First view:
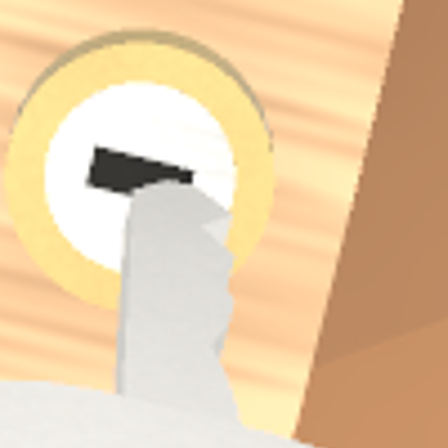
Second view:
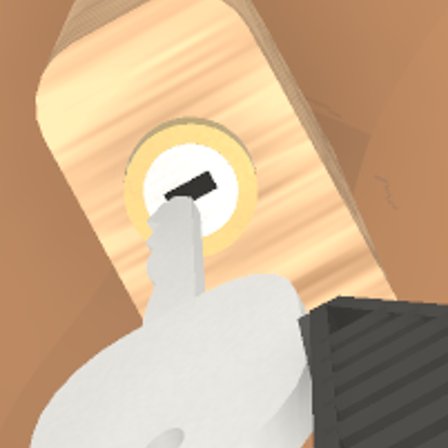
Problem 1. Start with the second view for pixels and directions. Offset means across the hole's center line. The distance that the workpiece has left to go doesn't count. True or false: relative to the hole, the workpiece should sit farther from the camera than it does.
False

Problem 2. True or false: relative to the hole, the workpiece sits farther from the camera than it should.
True

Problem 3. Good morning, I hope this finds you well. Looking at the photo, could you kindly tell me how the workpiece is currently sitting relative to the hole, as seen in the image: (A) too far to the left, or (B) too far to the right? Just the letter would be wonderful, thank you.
A

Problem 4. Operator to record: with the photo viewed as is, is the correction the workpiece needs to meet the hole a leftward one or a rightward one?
Rightward

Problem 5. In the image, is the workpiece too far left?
Yes
